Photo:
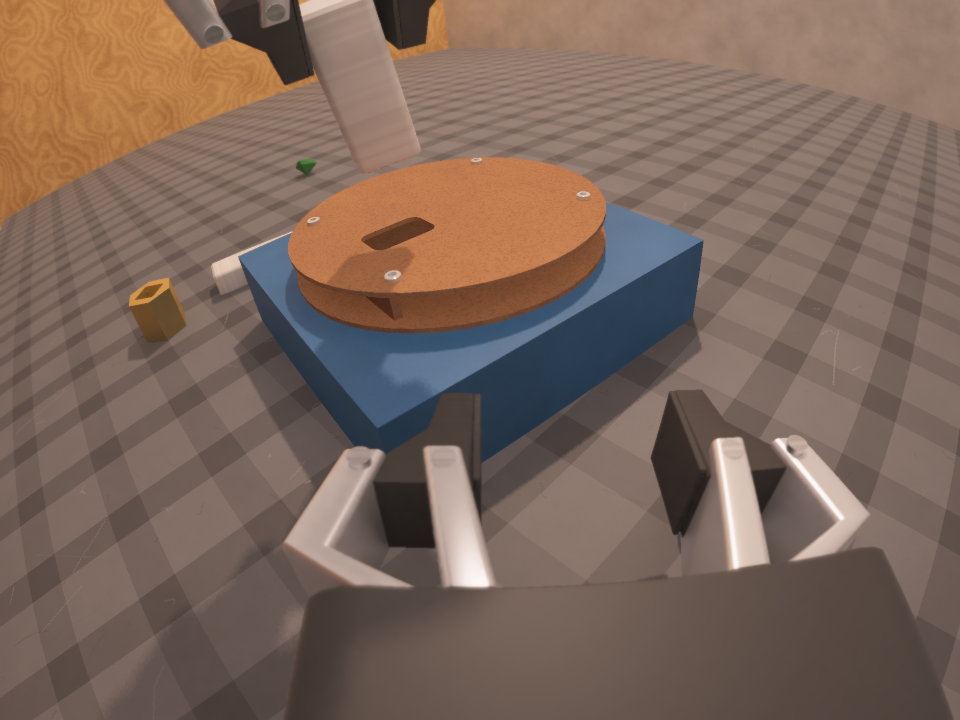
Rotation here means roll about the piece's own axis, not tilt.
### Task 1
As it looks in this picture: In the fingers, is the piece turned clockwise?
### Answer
yes
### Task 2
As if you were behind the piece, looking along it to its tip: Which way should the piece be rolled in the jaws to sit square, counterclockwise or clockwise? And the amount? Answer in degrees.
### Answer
11° counterclockwise
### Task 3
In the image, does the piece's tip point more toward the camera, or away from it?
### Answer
away
